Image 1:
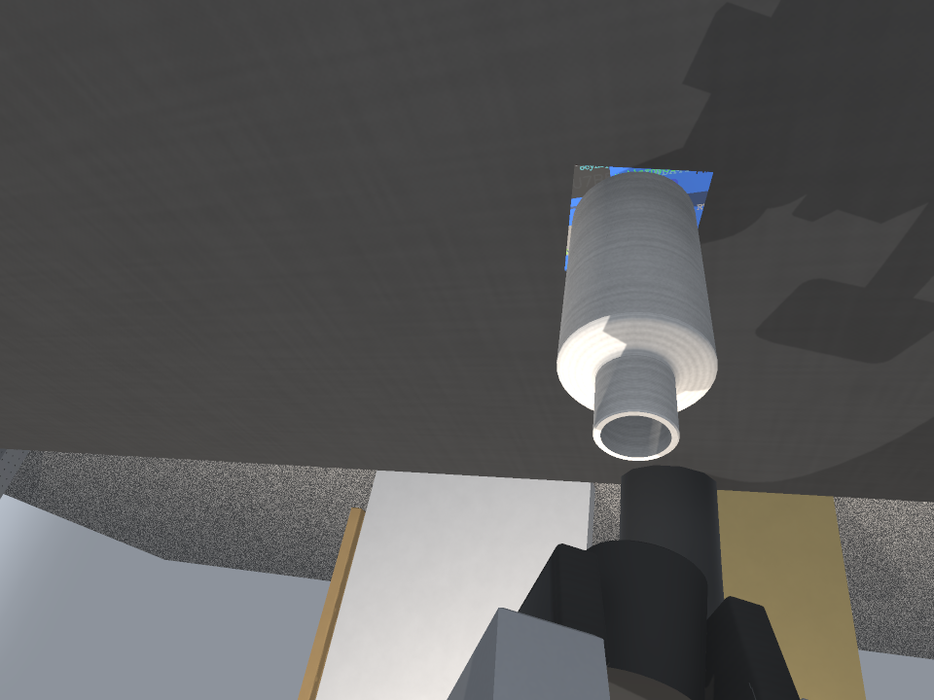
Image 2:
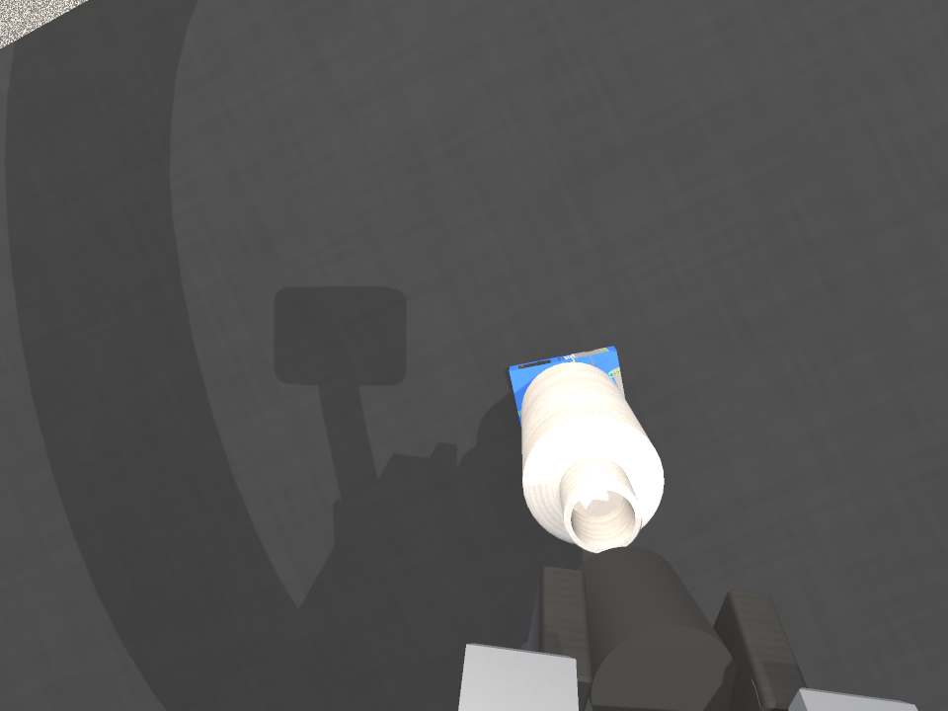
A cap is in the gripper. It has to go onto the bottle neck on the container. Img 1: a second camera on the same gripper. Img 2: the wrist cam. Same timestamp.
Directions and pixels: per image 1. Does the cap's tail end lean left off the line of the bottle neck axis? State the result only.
yes
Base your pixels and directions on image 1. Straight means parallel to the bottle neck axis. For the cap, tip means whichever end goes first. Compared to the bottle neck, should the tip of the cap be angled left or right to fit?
Left.
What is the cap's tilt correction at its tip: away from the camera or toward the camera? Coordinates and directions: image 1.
The tip needs 4° toward the camera.
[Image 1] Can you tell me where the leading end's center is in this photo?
(641, 574)
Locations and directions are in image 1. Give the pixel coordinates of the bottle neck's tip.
(635, 437)
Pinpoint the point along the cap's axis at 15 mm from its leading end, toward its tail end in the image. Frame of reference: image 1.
(633, 653)
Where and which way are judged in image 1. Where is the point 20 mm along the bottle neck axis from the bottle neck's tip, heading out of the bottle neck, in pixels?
(636, 516)
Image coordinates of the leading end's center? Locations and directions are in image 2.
(621, 599)
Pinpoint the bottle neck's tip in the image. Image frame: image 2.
(603, 519)
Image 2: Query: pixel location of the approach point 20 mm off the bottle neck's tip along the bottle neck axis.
(616, 565)
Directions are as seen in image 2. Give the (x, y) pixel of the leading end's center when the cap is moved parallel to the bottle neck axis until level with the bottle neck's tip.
(599, 519)
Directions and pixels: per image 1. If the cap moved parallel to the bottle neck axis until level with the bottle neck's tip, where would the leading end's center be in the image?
(639, 438)
